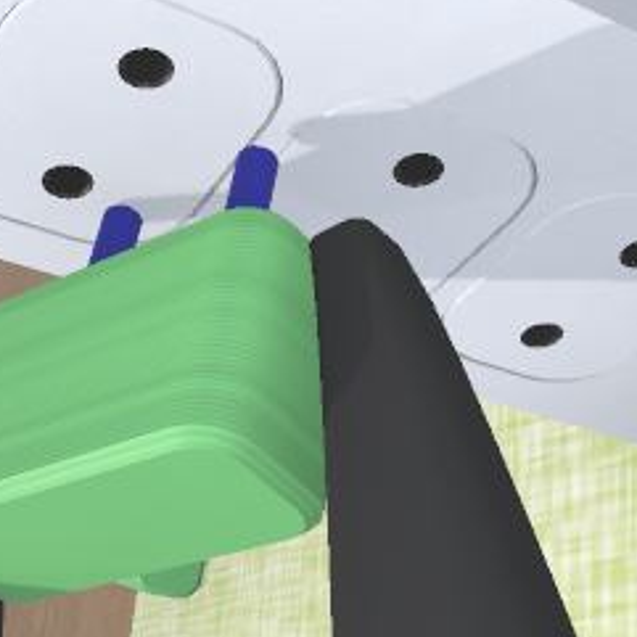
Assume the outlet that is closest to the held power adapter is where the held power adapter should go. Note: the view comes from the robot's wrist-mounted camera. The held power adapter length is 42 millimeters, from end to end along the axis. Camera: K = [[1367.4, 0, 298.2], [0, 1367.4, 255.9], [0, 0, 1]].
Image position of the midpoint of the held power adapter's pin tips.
(189, 187)

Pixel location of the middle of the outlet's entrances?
(105, 128)

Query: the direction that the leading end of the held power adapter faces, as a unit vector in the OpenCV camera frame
[0.14, -0.75, 0.64]

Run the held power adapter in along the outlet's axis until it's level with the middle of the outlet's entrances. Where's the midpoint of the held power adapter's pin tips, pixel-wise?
(189, 175)

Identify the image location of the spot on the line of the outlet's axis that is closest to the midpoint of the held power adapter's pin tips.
(104, 140)

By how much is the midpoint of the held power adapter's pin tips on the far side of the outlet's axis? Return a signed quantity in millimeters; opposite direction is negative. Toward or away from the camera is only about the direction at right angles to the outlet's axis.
7.1

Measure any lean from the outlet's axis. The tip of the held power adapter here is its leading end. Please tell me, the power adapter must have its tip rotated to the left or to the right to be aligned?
To the left.

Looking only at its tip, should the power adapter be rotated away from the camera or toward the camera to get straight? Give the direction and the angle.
Toward the camera, 2°

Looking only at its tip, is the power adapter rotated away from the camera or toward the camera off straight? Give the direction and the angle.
Away from the camera, 2°

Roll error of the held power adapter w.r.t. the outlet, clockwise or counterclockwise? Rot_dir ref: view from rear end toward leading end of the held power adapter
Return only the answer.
Clockwise
